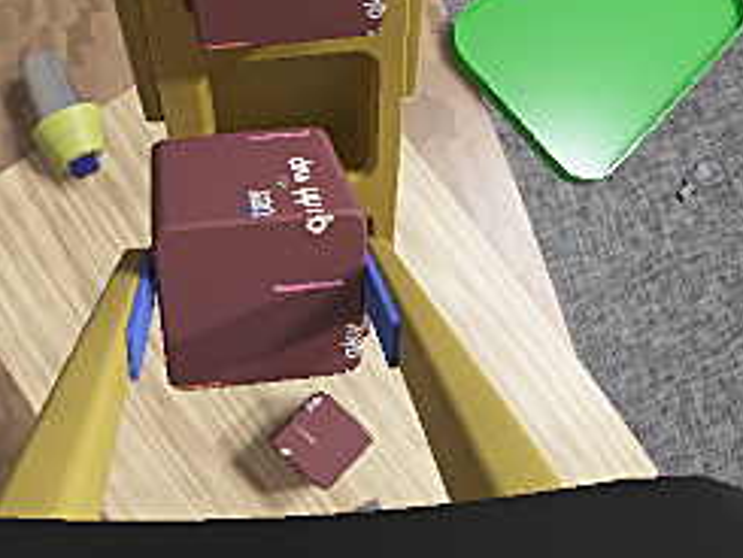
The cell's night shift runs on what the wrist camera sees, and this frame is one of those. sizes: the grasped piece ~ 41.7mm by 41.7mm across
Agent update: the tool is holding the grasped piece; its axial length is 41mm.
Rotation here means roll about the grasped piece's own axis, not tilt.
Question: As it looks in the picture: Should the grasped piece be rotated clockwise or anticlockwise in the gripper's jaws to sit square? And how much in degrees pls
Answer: 1 deg clockwise
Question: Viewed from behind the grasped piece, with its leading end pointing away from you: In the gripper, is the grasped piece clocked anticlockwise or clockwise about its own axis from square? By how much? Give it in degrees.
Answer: 1 deg anticlockwise
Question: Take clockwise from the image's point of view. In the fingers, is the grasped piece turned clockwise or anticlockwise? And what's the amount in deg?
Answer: 1 deg anticlockwise
